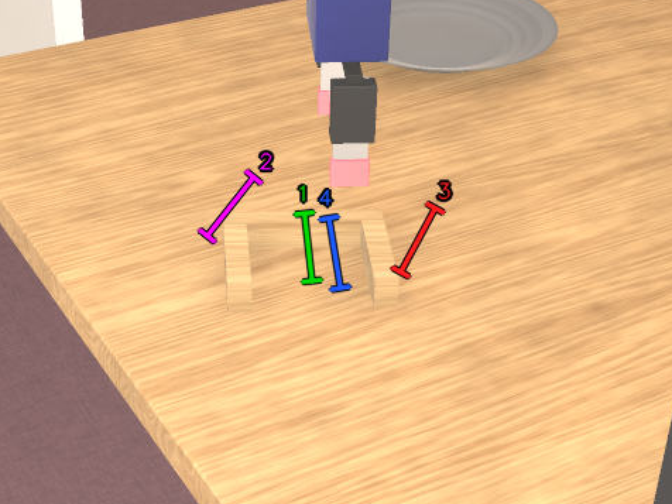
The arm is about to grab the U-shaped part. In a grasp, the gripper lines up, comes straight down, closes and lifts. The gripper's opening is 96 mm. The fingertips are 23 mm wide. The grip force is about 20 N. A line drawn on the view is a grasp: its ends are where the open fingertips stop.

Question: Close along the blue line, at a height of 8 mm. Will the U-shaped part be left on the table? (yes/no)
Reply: no
